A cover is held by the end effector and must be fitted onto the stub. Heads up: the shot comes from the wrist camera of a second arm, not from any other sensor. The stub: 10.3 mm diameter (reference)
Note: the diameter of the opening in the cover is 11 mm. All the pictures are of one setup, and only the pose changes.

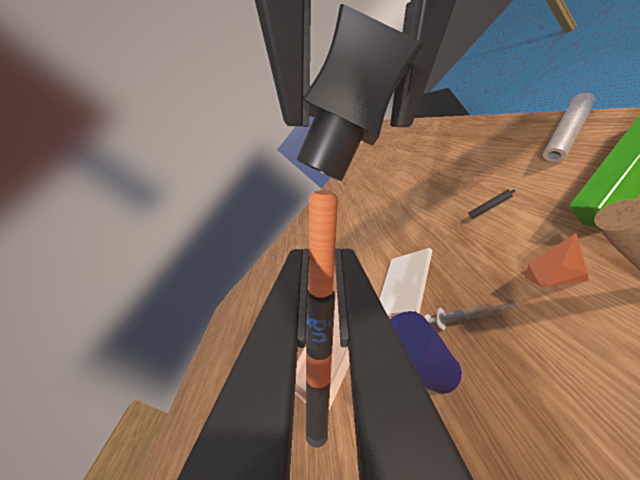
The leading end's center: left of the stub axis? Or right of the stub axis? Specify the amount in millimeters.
2 mm left
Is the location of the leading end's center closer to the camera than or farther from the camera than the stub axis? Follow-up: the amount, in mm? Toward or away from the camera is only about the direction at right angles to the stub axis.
2 mm farther
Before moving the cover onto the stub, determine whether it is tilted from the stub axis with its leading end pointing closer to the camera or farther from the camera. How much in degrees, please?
13° closer
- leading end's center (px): (319, 171)
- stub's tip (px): (323, 192)
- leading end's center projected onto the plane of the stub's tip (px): (318, 191)

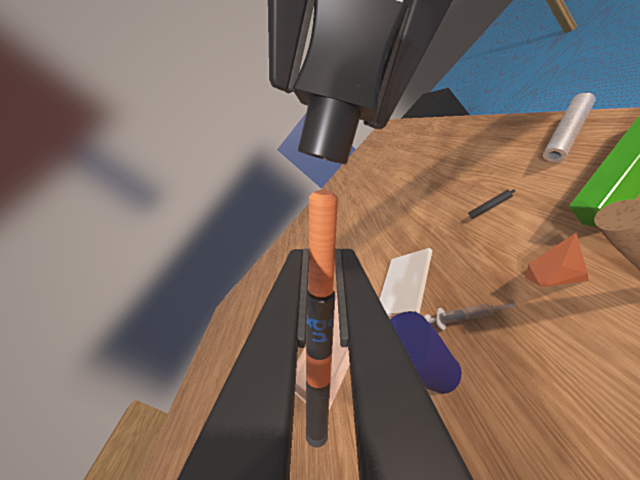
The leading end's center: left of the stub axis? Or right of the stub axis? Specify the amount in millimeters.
1 mm left
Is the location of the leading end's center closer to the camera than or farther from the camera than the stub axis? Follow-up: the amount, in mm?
2 mm farther
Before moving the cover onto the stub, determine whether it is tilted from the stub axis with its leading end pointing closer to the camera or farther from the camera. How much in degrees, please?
10° closer
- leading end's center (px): (322, 158)
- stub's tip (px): (323, 192)
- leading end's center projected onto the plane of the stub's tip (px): (321, 190)

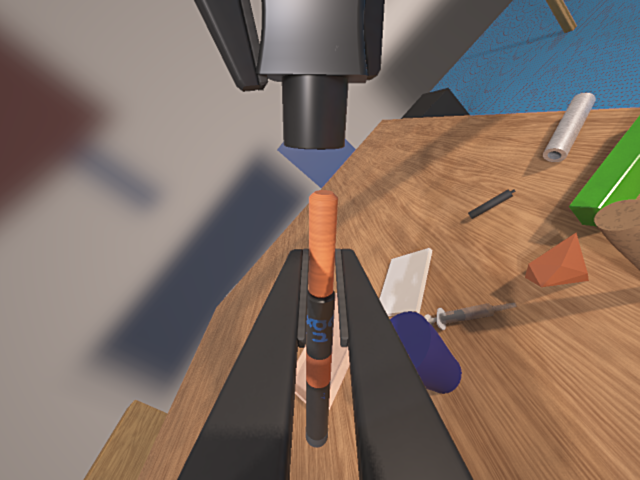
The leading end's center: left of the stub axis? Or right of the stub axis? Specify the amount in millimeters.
3 mm left
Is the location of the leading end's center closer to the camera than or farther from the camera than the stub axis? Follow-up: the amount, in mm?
12 mm closer
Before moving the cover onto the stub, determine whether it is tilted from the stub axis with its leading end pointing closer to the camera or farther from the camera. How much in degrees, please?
0°
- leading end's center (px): (314, 146)
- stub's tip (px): (323, 192)
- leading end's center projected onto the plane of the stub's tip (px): (313, 201)

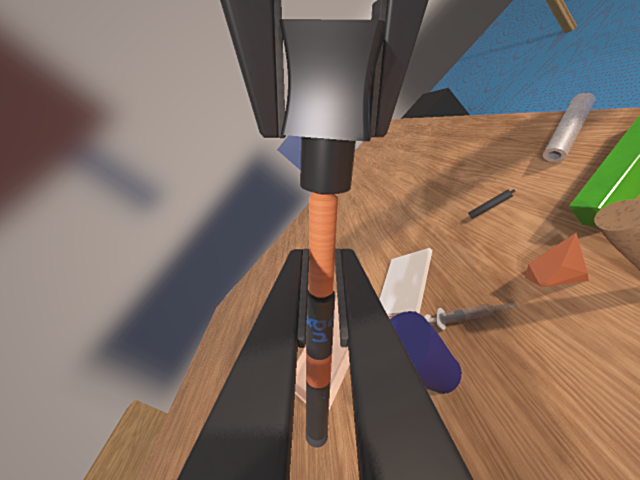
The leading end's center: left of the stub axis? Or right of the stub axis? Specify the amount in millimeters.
1 mm right
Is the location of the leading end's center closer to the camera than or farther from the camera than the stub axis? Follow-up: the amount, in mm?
1 mm closer
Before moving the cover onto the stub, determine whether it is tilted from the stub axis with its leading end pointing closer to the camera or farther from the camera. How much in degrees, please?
2° farther
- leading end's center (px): (325, 187)
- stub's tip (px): (323, 192)
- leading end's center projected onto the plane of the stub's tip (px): (325, 193)

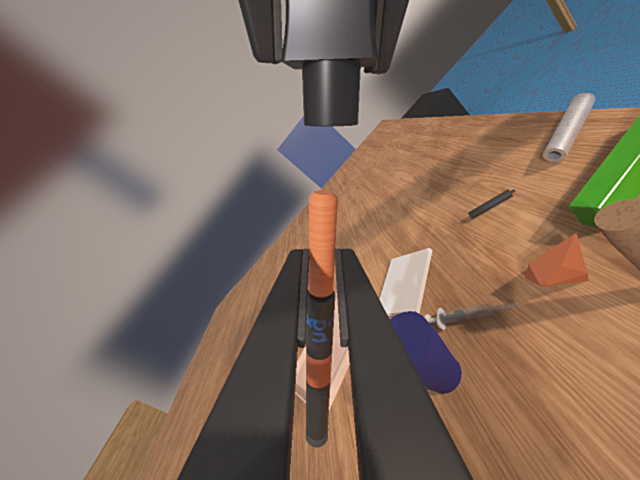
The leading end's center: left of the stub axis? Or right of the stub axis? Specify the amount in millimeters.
2 mm right
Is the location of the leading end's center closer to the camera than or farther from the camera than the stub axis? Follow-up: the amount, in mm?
2 mm farther
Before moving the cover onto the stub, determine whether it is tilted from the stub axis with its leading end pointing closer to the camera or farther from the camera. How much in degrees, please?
1° farther
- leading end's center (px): (330, 125)
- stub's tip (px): (323, 192)
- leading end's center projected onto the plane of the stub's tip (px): (328, 191)

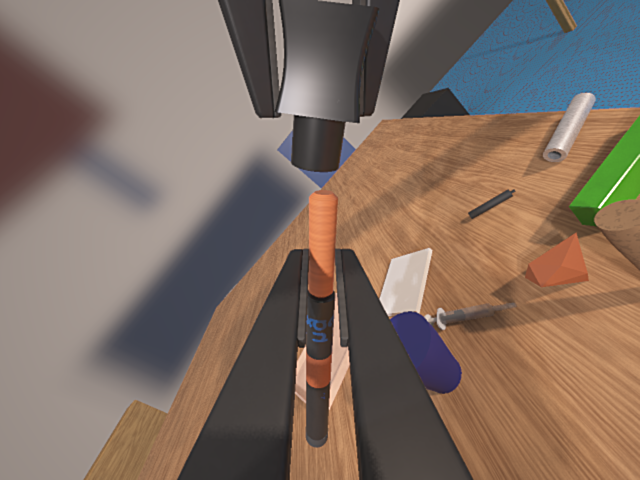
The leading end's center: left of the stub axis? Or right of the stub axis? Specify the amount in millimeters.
3 mm left
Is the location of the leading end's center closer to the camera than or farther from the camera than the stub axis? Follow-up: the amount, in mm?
7 mm farther
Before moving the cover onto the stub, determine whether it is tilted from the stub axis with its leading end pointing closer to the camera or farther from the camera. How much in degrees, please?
5° farther
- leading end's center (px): (314, 165)
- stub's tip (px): (323, 192)
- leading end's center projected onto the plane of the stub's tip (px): (314, 187)

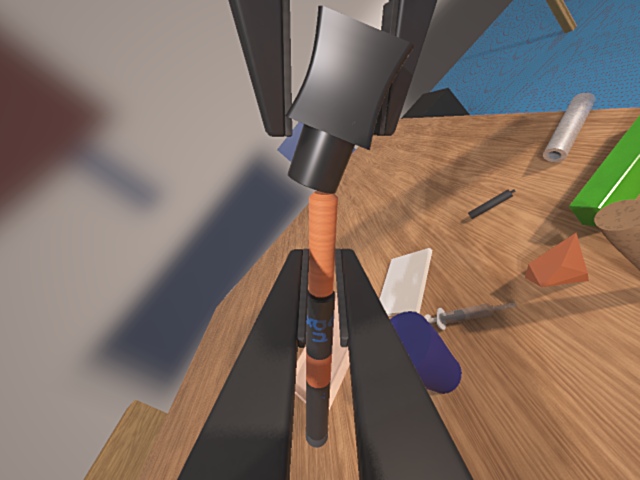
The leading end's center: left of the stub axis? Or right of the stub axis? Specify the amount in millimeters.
4 mm left
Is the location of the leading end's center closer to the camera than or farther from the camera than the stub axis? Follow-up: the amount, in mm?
2 mm closer
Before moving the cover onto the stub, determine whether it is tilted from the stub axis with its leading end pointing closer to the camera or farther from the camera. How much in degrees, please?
3° closer
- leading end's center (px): (311, 183)
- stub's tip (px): (323, 192)
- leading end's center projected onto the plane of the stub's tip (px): (311, 193)

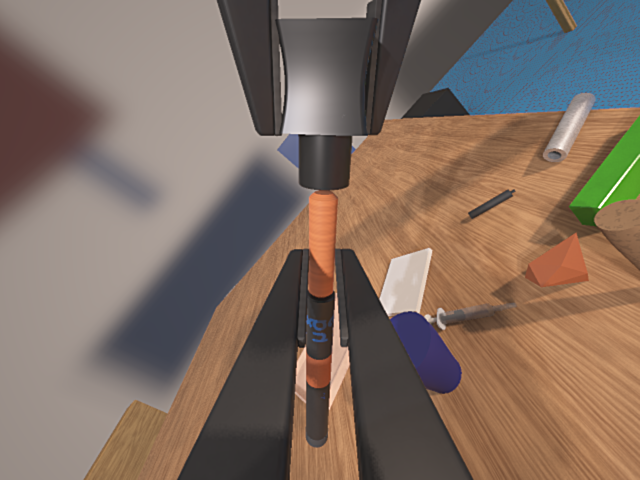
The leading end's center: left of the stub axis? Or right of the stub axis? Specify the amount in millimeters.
0 mm
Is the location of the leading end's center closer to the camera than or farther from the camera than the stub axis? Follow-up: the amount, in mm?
0 mm
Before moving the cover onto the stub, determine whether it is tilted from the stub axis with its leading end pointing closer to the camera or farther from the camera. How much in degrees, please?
0°
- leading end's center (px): (324, 184)
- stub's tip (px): (323, 192)
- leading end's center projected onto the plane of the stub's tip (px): (323, 192)
